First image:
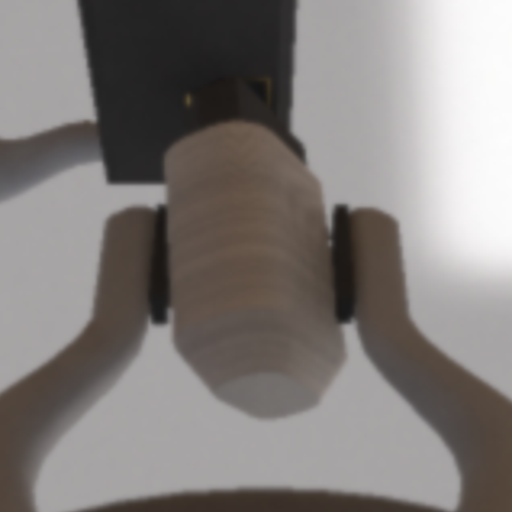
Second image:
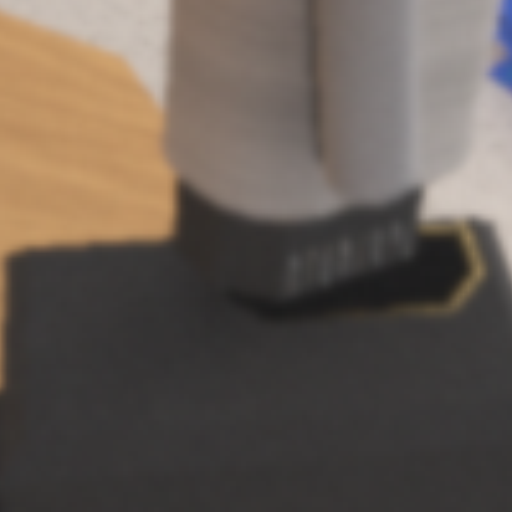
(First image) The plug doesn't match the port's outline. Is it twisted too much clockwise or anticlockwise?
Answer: anticlockwise
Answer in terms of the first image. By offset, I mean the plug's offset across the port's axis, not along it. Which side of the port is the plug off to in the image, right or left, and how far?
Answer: Right, 1.7 mm
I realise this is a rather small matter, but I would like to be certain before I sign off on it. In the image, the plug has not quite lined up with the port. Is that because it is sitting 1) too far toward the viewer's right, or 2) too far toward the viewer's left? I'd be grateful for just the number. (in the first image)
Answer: 1
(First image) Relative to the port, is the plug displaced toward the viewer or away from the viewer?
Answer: Toward the viewer
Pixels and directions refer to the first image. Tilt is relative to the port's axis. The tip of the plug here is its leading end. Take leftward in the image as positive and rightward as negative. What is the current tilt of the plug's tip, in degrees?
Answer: 4°
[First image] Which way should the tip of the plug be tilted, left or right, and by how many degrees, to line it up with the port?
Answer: Right, 4 degrees
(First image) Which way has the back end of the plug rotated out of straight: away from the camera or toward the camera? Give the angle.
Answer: Away from the camera, 6°
